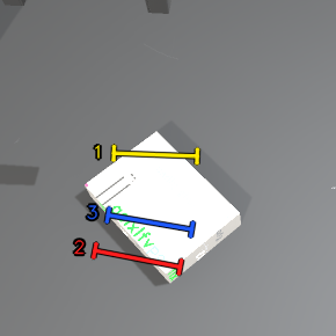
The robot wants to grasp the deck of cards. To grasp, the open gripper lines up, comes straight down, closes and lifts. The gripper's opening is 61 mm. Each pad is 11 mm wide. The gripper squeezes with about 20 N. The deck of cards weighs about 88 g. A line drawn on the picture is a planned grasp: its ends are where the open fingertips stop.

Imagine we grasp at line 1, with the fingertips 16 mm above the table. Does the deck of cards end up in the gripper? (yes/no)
no
